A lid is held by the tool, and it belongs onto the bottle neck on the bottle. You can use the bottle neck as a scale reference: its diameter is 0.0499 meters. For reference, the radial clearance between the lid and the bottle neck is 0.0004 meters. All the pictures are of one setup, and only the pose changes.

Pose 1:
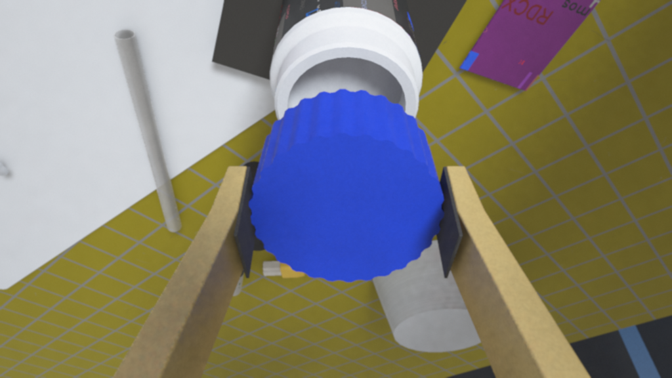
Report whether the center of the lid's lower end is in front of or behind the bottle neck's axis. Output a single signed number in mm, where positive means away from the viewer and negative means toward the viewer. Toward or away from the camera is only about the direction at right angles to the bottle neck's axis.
7
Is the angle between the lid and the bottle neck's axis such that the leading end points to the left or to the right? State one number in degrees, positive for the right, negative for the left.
1
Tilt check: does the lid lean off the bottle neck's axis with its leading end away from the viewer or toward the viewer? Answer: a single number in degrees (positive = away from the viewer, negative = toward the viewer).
10
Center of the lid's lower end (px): (346, 166)
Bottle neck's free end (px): (346, 109)
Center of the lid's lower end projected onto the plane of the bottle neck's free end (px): (345, 124)

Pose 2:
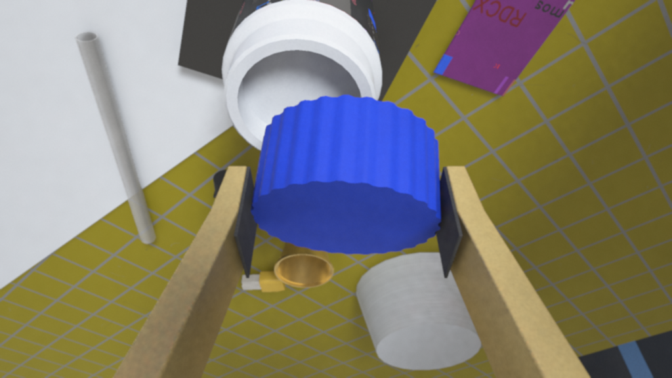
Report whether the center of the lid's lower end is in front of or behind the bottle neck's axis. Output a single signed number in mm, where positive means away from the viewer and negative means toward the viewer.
5
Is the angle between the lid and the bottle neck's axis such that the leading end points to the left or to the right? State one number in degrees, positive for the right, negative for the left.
3
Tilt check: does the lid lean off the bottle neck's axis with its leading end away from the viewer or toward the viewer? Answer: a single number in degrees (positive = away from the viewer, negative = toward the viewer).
-18
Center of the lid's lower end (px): (349, 150)
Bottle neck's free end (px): (300, 107)
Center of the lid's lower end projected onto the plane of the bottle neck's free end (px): (348, 121)

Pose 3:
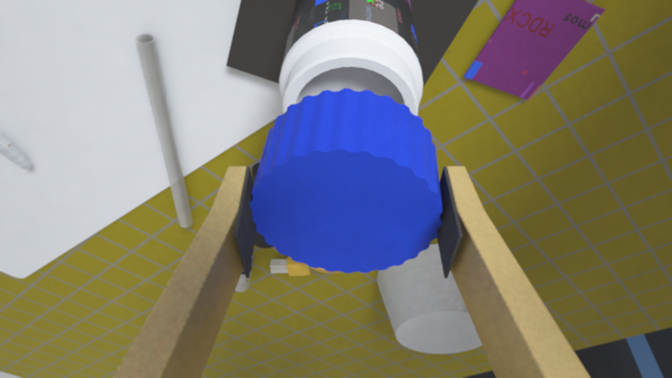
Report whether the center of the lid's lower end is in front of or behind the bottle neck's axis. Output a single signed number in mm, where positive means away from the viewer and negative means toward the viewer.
-3
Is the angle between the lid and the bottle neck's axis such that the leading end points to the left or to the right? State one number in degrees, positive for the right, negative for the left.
2
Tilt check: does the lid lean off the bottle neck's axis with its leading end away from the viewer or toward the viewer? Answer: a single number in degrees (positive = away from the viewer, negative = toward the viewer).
0
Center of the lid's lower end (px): (349, 159)
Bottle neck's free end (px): (349, 115)
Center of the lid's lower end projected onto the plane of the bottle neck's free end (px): (350, 108)

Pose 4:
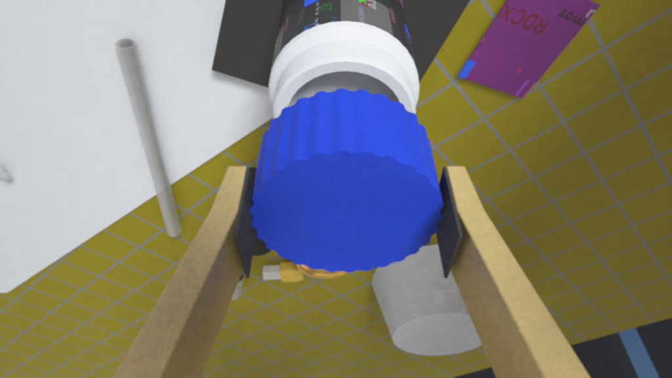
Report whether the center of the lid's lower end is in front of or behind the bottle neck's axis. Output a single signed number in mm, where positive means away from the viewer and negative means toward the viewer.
0
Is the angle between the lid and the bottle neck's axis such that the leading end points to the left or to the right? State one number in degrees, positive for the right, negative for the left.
0
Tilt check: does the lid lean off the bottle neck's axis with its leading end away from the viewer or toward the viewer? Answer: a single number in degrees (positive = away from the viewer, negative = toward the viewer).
0
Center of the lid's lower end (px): (345, 159)
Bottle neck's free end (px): (344, 121)
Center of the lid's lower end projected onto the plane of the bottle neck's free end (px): (344, 121)

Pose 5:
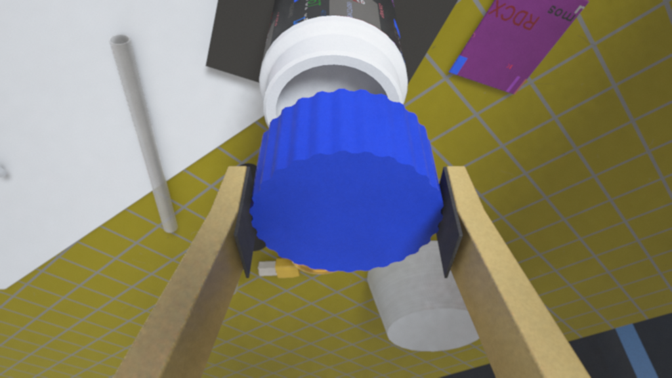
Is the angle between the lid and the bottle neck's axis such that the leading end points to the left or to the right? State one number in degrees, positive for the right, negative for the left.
0
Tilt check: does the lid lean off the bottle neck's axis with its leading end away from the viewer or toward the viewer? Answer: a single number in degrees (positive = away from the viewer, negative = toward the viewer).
0
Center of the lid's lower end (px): (345, 159)
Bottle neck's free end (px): (333, 114)
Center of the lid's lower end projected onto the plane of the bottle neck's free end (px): (344, 114)

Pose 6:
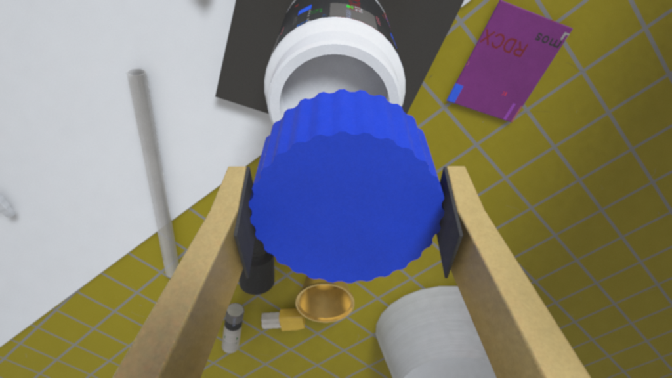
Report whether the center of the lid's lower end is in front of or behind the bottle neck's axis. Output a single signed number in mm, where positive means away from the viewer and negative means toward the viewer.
7
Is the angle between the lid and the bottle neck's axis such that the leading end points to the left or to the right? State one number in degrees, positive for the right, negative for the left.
0
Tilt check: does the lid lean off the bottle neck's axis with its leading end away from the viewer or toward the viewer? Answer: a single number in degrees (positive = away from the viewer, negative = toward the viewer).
0
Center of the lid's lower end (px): (345, 167)
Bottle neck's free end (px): (334, 108)
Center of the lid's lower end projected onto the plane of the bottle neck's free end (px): (344, 124)

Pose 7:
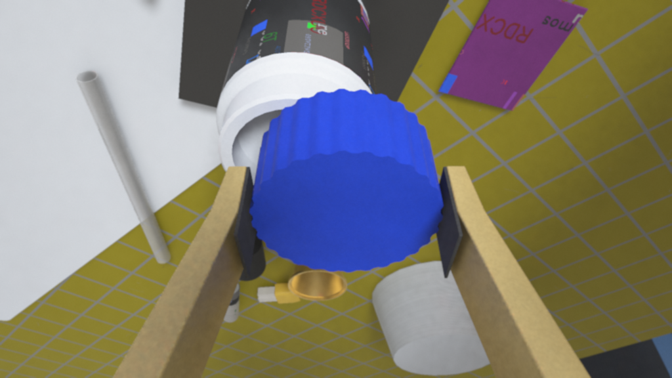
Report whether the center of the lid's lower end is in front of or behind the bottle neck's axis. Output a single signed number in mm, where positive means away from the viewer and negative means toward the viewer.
-1
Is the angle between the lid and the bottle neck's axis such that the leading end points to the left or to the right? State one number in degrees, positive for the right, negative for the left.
0
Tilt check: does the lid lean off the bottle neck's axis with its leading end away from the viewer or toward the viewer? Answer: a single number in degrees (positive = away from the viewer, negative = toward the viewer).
0
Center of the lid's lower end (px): (345, 159)
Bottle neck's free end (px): (296, 159)
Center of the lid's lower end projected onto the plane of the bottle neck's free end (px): (345, 159)

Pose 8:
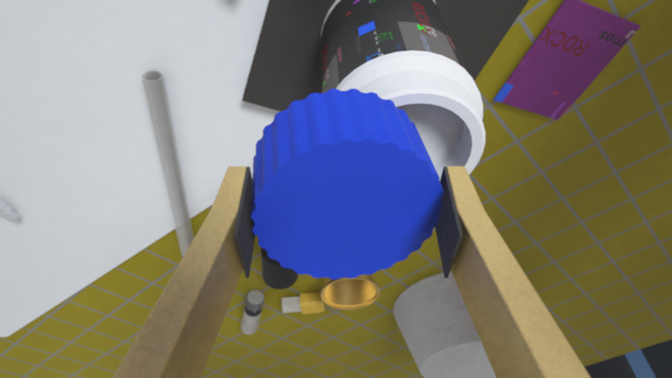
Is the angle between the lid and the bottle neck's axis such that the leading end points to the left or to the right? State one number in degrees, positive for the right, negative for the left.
-5
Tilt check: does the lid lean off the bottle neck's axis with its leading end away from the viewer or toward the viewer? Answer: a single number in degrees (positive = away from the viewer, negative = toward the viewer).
3
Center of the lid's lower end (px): (338, 164)
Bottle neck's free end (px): (409, 155)
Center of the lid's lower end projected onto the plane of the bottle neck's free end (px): (337, 157)
